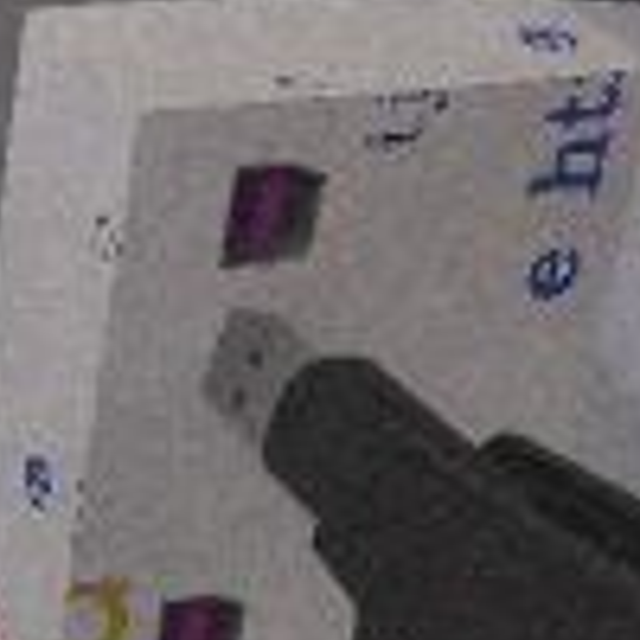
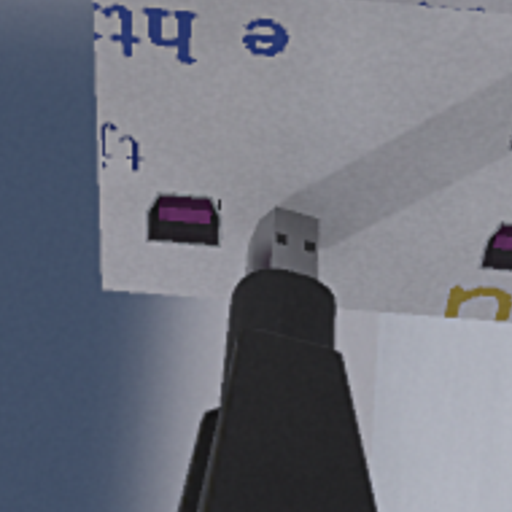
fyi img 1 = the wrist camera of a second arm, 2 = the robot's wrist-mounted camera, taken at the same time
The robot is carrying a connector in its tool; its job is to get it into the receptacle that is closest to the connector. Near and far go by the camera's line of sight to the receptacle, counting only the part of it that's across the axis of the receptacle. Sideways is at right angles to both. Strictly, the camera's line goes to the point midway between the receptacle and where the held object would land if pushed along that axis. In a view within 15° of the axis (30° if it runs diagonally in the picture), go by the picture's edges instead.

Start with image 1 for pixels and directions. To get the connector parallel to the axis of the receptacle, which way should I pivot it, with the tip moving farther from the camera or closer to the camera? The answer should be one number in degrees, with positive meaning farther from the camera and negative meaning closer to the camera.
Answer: 2
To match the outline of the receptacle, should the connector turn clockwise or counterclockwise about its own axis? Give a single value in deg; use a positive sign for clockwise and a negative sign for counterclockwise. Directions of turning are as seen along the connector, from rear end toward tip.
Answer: -14
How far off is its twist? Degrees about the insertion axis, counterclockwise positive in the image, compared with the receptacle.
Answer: -14
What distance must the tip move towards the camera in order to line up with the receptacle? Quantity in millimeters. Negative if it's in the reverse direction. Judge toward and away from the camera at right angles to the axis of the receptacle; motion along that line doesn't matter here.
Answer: 8.3
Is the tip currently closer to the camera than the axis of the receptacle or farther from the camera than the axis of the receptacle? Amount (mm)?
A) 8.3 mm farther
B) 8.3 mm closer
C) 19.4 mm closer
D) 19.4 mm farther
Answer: A
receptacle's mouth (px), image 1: (273, 214)
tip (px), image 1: (248, 352)
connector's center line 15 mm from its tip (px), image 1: (340, 434)
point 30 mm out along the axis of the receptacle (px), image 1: (458, 380)
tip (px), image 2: (287, 231)
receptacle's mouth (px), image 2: (184, 219)
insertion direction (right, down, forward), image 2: [0.01, -0.73, 0.68]
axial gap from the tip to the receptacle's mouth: 0.3 mm
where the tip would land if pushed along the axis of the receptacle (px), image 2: (288, 230)
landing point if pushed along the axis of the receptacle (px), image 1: (246, 351)
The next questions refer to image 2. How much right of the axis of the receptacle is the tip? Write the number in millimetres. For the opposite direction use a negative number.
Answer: 12.8
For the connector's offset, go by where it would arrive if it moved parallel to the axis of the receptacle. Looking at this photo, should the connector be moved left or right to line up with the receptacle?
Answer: It should be moved left.
